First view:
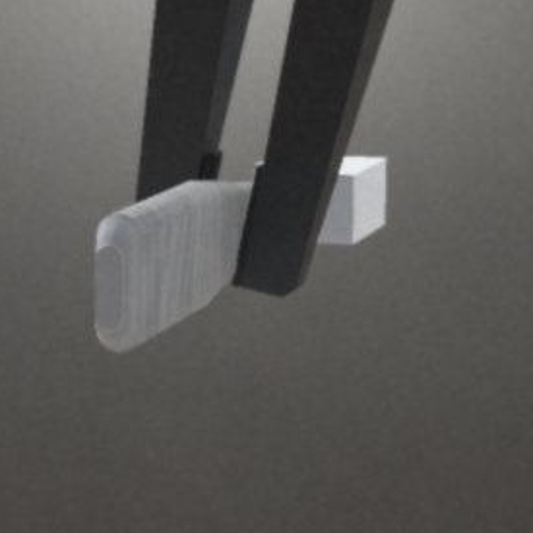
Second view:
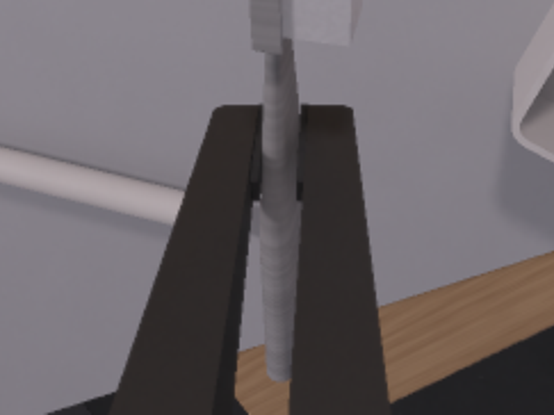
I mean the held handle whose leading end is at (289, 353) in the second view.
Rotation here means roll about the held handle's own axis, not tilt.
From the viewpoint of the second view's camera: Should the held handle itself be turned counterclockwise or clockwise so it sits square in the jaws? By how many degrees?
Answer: 11° counterclockwise
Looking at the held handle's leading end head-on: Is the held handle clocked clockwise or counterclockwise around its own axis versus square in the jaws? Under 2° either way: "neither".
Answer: counterclockwise
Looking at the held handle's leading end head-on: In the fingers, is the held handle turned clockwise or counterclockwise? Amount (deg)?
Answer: 11° counterclockwise
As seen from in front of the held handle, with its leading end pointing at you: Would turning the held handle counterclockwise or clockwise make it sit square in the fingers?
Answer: clockwise
